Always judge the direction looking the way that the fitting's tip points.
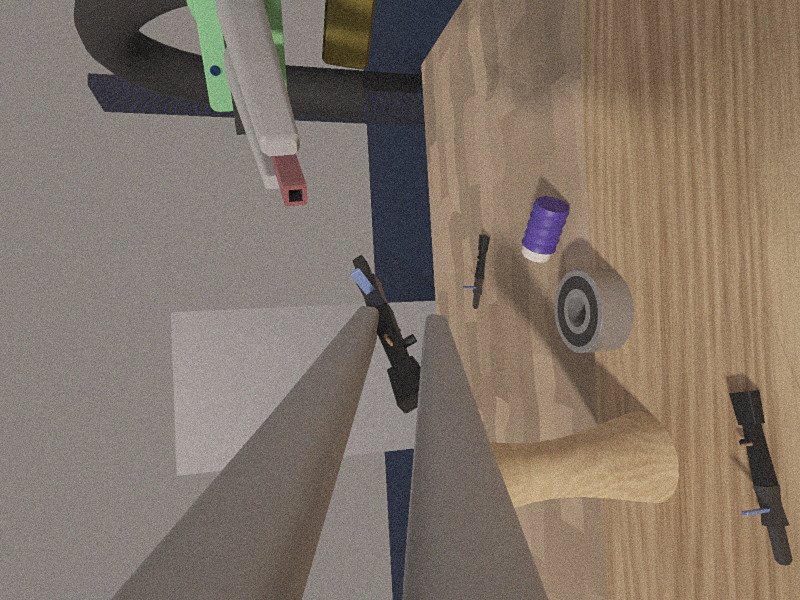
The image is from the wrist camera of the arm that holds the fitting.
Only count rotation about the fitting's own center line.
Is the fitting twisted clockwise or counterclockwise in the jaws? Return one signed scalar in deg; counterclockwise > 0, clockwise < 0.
30
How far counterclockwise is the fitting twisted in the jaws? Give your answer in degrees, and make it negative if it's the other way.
30
